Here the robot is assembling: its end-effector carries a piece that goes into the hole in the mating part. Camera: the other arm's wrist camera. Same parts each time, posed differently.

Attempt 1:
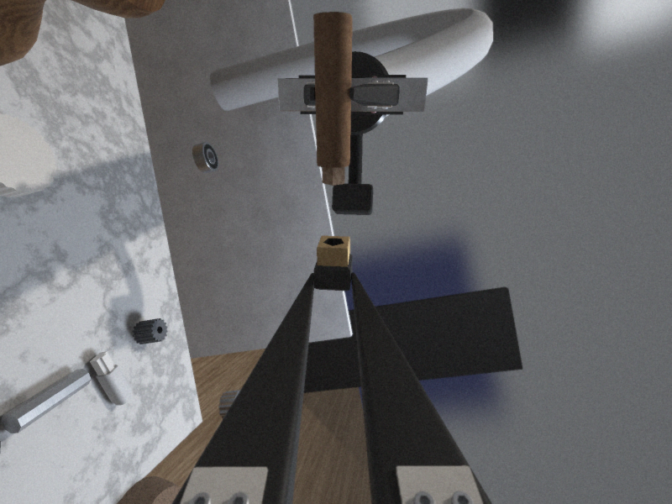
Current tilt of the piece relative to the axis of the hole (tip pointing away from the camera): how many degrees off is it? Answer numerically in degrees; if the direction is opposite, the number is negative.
0
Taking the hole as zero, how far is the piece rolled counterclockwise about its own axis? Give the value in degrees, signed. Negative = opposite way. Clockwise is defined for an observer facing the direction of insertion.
0
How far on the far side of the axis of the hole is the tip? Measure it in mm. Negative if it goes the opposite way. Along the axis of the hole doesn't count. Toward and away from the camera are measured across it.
0
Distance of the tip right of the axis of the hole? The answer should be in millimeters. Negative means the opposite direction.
0
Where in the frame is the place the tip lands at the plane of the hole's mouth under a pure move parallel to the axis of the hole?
(333, 241)

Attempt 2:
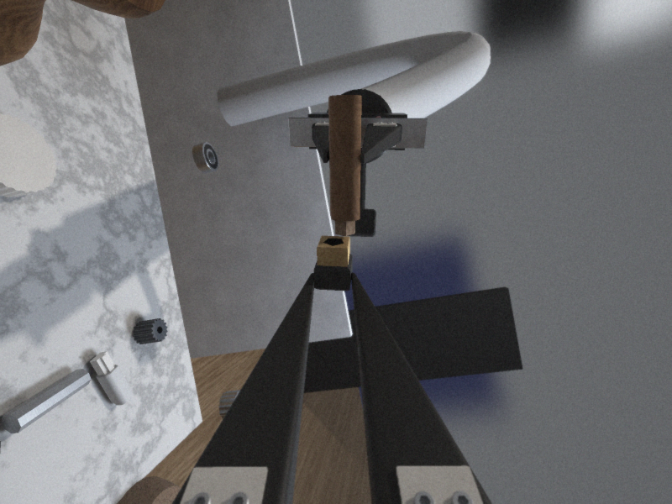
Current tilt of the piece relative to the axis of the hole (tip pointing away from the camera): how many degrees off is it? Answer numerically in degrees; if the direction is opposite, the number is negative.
-5
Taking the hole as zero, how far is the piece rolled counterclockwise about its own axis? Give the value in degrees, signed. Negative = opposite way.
11
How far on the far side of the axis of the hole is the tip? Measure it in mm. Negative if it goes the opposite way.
6
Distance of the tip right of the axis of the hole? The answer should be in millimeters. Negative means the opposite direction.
6
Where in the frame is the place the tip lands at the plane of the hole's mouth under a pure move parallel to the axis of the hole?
(344, 237)

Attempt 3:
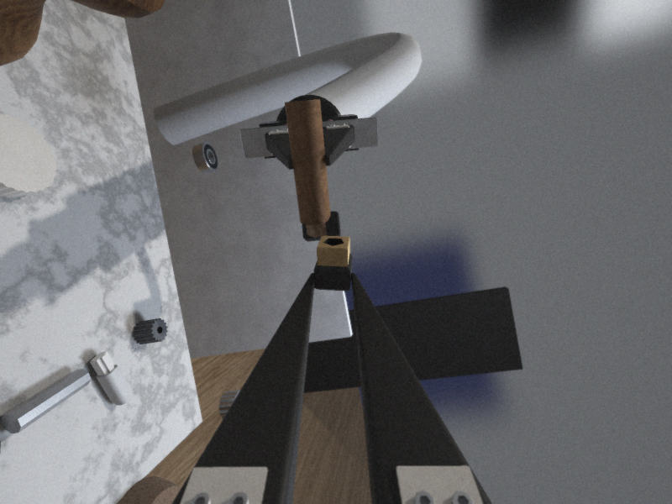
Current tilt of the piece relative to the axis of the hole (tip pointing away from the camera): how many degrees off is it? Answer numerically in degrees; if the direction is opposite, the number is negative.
-1
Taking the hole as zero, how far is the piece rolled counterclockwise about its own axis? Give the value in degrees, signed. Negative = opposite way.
-3
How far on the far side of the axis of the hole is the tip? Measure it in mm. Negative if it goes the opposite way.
9
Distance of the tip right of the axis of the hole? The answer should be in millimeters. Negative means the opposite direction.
-8
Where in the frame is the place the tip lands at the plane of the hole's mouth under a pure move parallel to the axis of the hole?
(317, 235)

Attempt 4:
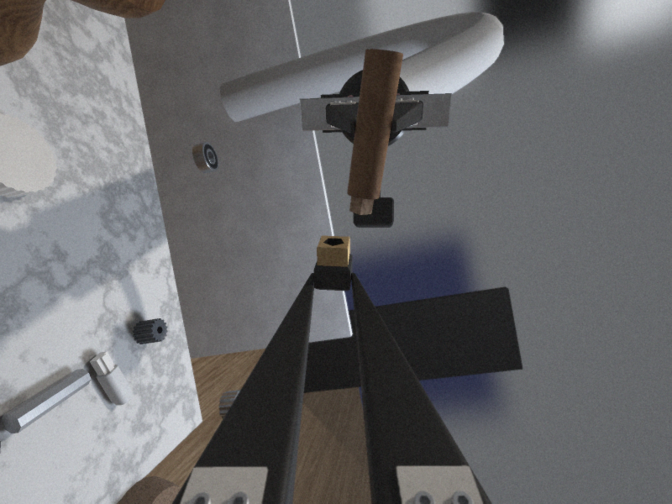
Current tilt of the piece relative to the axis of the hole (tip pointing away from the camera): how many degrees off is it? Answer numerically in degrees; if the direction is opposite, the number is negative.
0
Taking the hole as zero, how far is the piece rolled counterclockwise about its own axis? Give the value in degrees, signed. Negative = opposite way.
0
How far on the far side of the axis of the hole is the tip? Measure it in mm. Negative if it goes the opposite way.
-5
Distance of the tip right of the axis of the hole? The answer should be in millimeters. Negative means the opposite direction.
13
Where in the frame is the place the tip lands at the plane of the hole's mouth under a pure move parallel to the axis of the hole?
(359, 246)

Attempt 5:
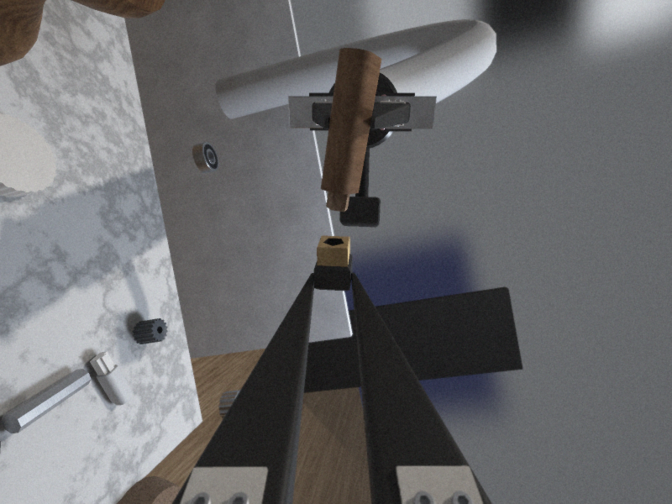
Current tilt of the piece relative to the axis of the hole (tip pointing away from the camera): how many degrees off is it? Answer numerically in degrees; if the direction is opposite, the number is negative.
-5
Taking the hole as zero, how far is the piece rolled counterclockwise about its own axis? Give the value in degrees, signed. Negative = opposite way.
-26
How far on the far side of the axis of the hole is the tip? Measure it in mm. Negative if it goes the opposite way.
-4
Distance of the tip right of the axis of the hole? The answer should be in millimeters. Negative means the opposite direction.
1
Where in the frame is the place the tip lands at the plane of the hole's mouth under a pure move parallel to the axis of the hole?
(336, 244)

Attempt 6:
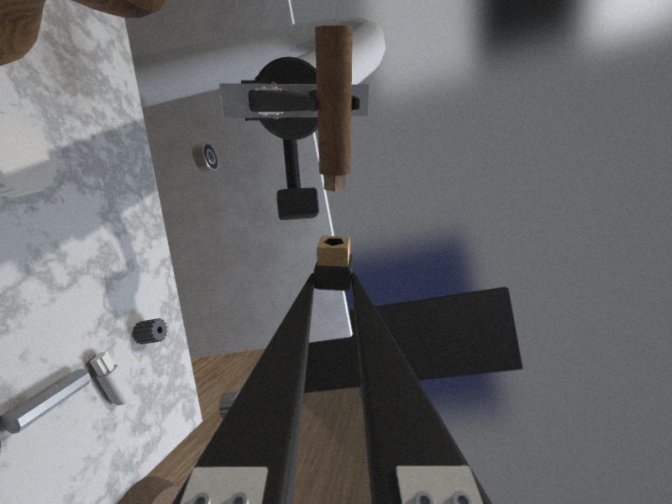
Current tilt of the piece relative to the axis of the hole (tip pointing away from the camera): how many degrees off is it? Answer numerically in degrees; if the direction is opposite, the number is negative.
3
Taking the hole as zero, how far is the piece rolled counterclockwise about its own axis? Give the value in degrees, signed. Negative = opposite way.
8
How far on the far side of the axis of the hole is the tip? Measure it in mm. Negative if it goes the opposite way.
3
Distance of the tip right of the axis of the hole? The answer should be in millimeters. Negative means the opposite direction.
0
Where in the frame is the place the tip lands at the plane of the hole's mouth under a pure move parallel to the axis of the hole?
(334, 239)

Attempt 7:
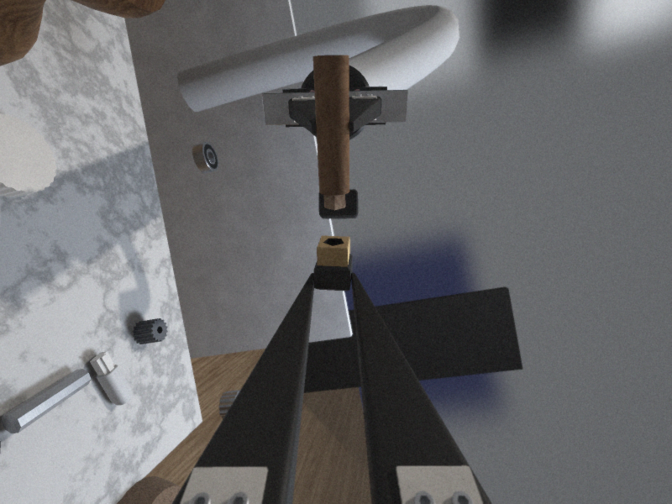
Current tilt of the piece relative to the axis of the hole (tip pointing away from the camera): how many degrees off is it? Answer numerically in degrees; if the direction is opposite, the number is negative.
2
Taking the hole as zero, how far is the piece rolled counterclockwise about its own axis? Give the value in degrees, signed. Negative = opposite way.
6
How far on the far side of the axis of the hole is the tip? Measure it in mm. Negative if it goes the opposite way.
4
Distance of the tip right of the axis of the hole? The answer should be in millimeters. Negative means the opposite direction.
1
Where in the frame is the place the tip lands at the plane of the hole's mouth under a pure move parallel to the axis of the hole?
(335, 238)

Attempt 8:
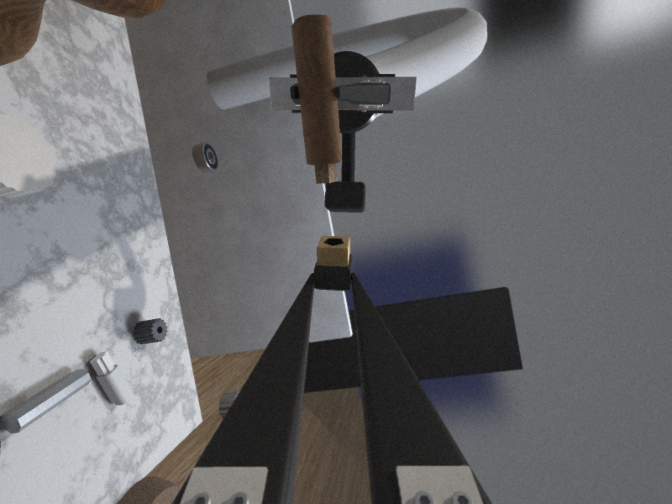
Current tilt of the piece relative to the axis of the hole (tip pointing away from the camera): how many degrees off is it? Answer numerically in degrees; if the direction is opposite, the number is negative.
-6
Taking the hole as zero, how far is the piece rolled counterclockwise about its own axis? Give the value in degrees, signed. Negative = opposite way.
25
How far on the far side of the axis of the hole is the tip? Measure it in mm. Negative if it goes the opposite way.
1
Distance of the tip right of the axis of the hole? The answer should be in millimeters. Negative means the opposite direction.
-4
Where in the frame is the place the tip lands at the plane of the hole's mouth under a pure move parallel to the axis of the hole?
(326, 240)
